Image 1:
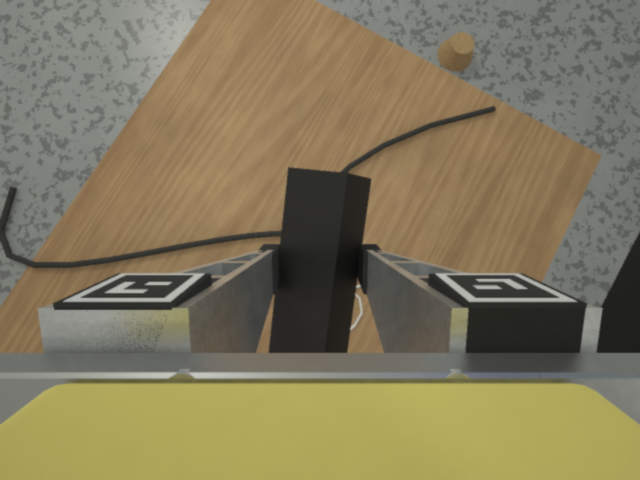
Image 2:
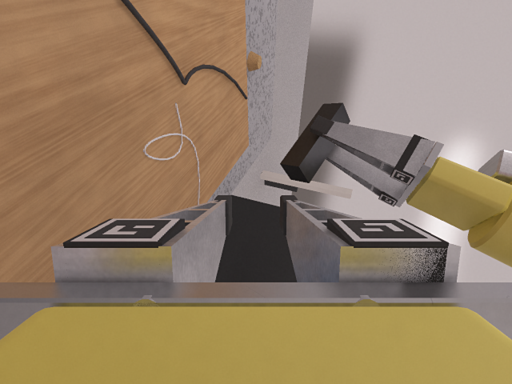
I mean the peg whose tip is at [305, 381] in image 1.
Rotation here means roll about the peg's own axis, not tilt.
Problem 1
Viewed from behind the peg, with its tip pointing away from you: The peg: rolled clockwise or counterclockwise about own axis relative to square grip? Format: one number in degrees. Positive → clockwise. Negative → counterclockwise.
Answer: 28

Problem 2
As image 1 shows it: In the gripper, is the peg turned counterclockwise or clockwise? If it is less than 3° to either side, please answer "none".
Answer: clockwise

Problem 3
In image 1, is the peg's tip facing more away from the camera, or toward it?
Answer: away

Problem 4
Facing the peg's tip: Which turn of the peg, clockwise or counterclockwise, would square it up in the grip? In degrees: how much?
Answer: 28° clockwise

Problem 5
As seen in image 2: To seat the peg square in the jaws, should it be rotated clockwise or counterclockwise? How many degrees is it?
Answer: 28° clockwise
